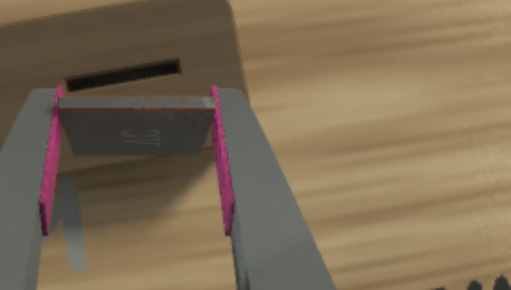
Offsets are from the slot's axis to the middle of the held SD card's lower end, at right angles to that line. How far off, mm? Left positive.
-3.2 mm
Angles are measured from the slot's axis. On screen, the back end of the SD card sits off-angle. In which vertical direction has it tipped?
Up
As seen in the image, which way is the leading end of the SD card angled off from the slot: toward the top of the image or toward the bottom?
bottom
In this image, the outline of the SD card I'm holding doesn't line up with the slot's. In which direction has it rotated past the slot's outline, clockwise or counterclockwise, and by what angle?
Clockwise, 10°.
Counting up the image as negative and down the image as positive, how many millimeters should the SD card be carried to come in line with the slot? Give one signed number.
-15.4 mm
